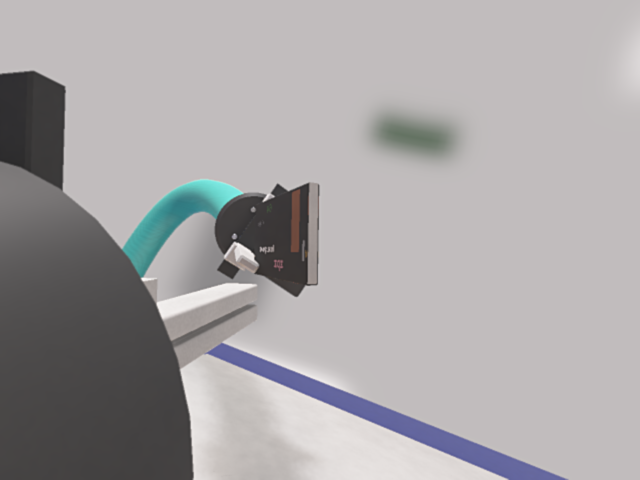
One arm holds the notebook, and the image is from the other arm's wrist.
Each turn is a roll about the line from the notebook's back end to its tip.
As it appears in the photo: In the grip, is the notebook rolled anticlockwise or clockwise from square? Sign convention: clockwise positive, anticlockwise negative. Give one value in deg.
-31
